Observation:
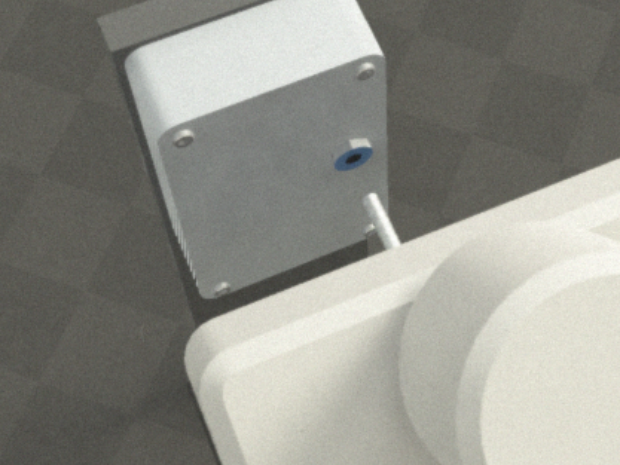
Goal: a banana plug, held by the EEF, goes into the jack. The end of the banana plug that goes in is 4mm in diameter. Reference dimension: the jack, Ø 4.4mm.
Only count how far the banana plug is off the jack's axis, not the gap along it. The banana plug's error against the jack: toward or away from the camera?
Away
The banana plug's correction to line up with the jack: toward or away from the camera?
Toward
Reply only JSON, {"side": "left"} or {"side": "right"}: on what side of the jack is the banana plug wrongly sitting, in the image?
{"side": "left"}
